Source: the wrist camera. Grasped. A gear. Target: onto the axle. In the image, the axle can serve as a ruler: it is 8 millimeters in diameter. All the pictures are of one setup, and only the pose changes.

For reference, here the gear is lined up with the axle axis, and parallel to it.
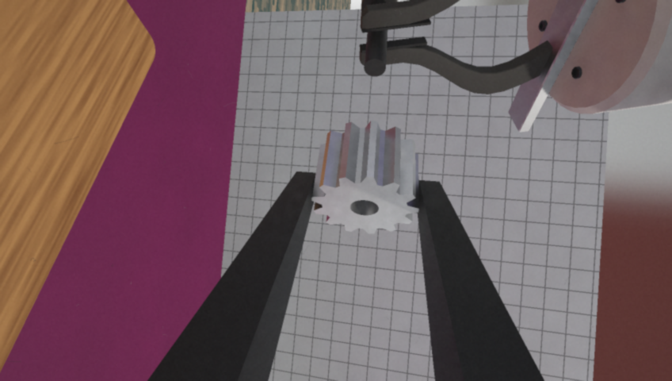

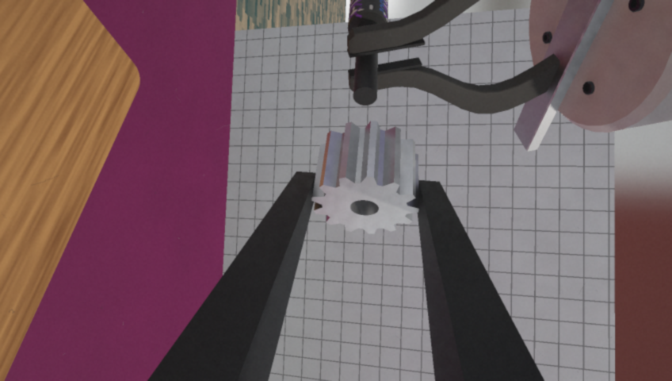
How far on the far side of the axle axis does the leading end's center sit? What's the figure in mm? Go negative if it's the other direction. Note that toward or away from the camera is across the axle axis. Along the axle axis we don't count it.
5.4
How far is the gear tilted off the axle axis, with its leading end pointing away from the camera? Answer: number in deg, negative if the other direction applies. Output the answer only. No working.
-1
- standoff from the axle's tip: 20.3 mm

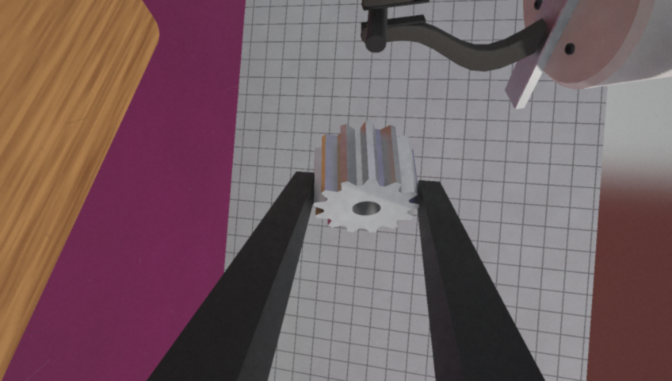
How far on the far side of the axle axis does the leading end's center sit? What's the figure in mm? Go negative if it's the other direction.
-1.5
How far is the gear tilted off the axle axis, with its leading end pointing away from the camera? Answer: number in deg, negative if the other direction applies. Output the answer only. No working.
0
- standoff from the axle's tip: 54.0 mm

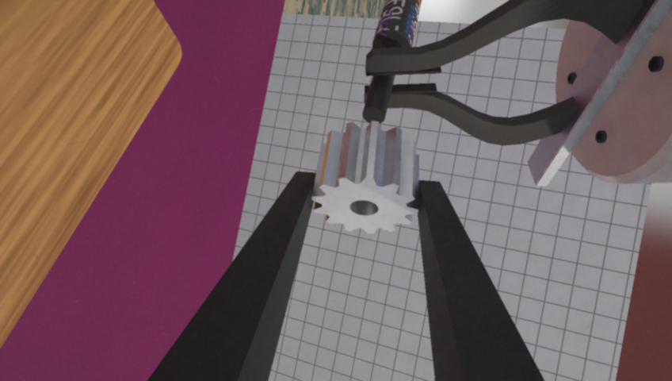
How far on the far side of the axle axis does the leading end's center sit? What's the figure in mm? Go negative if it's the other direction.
-3.5
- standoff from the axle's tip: 19.7 mm

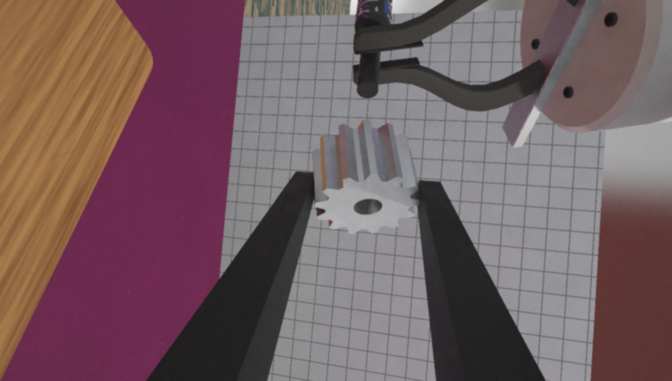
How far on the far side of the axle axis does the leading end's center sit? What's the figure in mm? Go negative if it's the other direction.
-5.4
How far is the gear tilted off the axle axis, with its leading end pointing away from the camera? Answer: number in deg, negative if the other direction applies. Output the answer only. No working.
2
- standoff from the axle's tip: 35.0 mm

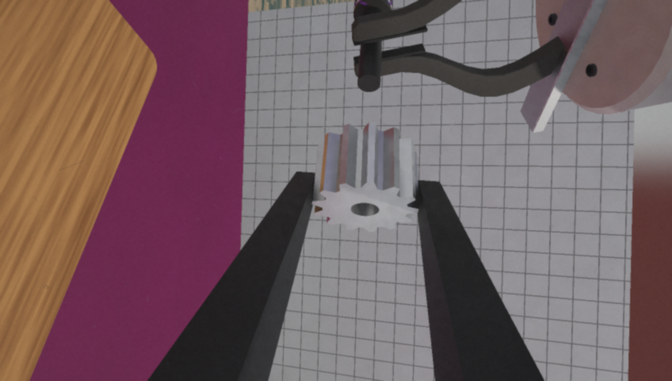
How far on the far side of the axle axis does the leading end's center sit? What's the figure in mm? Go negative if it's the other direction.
1.5
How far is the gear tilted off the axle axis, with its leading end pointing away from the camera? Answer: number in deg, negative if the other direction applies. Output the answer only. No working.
-2
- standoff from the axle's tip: 29.0 mm

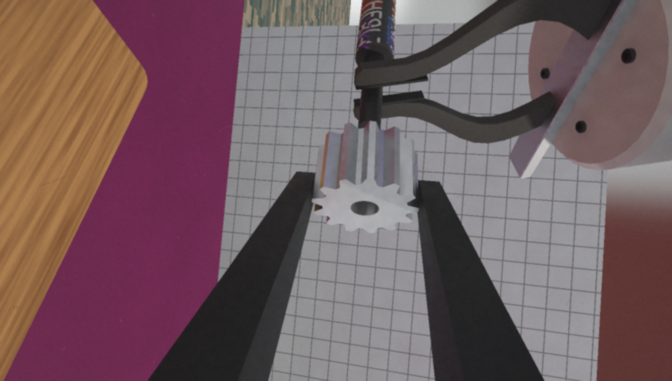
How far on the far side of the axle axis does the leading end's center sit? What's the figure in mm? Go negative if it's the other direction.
-6.7
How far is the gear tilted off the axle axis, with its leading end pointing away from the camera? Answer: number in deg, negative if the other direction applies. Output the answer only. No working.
-2
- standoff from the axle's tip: 17.0 mm

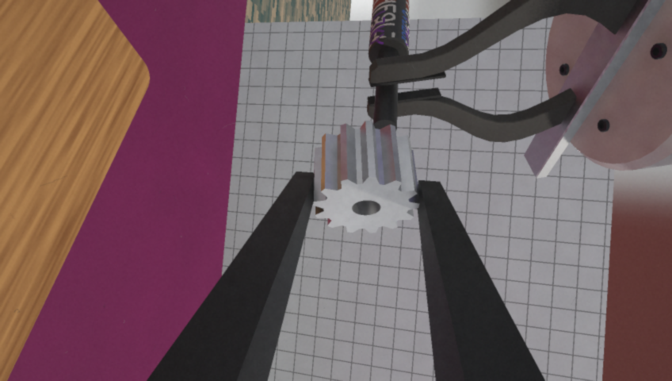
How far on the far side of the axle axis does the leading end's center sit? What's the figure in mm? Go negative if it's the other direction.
-1.9
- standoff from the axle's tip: 13.2 mm
